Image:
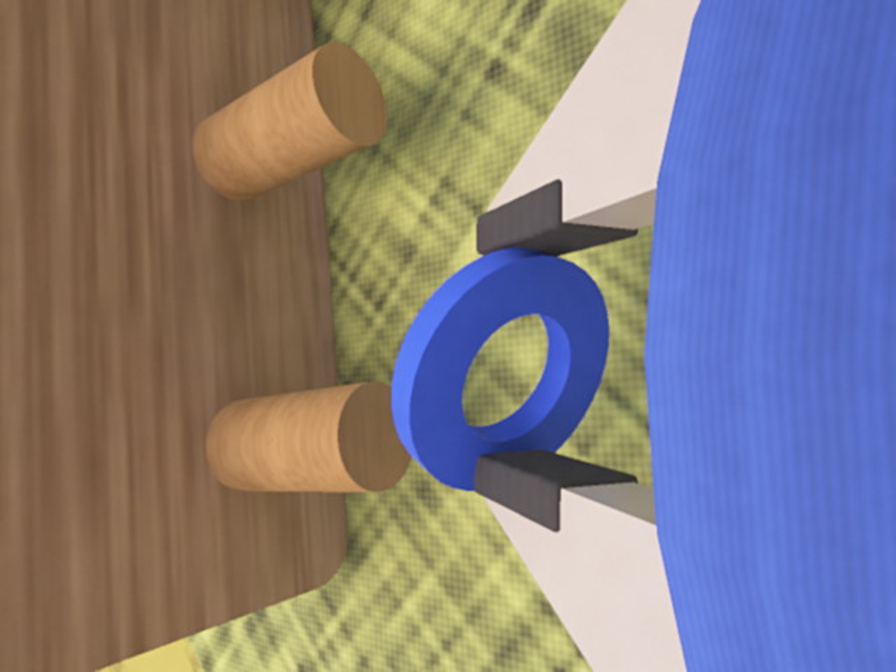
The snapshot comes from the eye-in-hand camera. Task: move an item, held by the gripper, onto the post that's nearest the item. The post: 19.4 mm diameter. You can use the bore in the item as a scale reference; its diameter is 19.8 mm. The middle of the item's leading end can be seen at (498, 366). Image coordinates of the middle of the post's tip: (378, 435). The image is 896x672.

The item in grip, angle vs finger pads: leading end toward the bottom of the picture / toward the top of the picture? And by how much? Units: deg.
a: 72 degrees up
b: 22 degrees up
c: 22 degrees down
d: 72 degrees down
b
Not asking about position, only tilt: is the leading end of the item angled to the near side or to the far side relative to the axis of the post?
far side
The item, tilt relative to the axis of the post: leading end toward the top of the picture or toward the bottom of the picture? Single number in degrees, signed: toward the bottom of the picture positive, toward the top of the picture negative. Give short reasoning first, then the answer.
Leading end at (498, 366)
10 mm back along its center line: (543, 395)
If it were straight, that would be at (558, 358)
The difference has a component of 35.4 px toward the bottom of the picture
At about 7.3 px/mm, that's 35.4 / 7.3 = 4.8 mm
Its rear end leans asin(4.8 / 10) = 29° that way, so its leading end points toward the top of the picture
Answer: -29
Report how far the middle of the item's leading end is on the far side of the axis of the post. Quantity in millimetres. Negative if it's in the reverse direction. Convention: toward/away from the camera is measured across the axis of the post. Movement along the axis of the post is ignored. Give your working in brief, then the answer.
Leading end at (498, 366), post at (378, 435)
Gap along the axis ≈ 28.0 mm
Pushed straight on, it lands at (364, 384)
Its miss has a component of 9.8 px to the near side
Scale that way ≈ 4.01 px/mm
Offset = 9.8 / 4.01 = 2.4 mm
Answer: -2.4
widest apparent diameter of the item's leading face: 245 px
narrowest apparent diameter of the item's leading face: 171 px
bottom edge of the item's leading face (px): (472, 472)
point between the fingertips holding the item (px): (511, 353)
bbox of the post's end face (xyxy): [337, 381, 414, 492]
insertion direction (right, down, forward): [-0.79, 0.14, 0.59]
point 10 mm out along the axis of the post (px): (421, 433)
